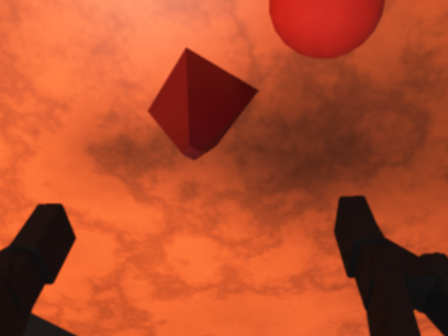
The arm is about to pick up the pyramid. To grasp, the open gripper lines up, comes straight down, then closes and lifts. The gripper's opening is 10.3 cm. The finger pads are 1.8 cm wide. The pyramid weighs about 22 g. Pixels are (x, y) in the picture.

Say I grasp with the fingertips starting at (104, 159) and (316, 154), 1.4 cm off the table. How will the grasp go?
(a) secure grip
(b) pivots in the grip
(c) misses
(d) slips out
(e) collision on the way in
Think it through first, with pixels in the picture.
Way in: clear.
The fingers overlap it by 0.8 cm from their tips.
They meet a corner or a slope.
That's too steep for friction to hold.
Answer: d
